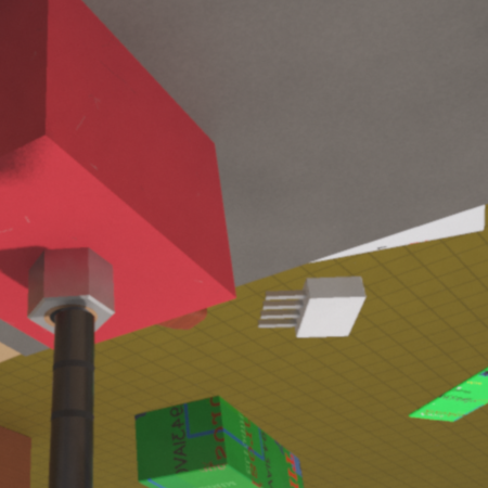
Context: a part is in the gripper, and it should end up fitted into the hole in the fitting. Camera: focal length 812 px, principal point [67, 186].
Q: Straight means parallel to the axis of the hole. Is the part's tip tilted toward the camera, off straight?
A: Yes.
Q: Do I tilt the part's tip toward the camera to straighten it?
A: No.
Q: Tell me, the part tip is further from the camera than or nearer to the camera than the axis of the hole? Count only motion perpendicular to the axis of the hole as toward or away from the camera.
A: Nearer
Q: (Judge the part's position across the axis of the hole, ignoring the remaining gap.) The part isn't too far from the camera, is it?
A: No, it isn't.
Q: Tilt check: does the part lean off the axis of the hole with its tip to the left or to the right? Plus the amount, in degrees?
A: Right, 1.7°
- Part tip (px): [75, 312]
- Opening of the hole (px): [70, 317]
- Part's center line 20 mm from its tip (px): [71, 439]
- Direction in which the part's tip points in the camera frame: [0.03, -0.84, 0.54]
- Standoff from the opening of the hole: 1.5 mm
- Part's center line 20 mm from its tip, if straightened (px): [75, 436]
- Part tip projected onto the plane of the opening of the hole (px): [75, 303]
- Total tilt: 4.6°
